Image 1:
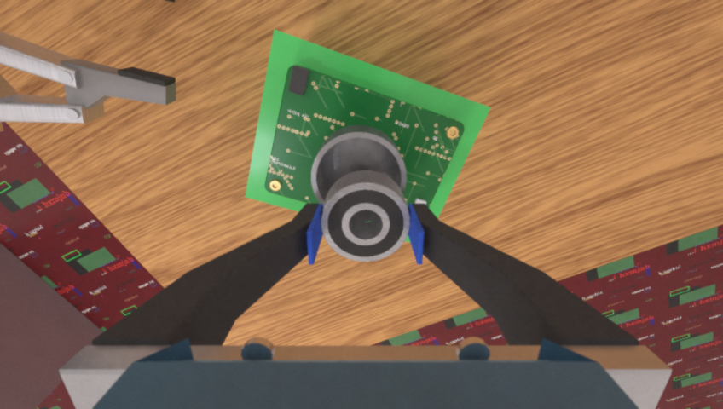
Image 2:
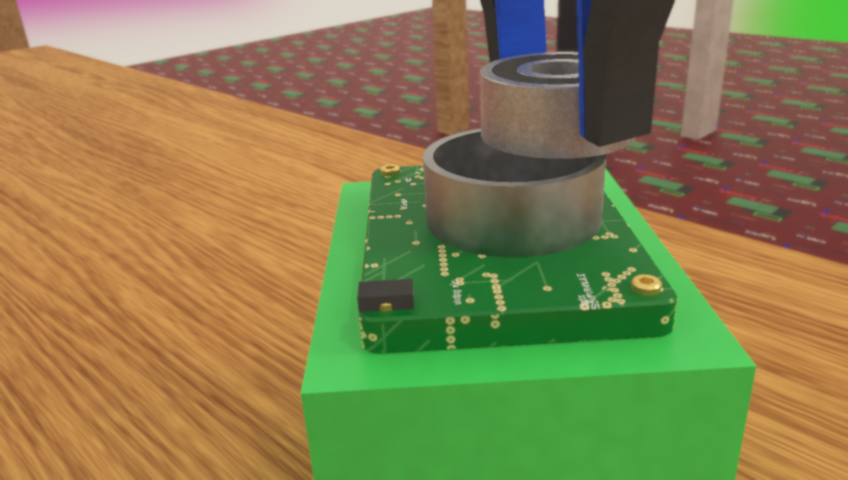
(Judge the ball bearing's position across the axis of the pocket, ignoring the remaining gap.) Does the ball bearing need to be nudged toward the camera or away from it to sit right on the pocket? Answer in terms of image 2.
Toward it
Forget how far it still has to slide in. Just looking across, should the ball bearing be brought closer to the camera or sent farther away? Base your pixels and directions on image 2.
closer
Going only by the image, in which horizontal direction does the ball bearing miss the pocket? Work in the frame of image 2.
Rightward
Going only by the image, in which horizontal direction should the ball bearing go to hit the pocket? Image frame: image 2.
Leftward
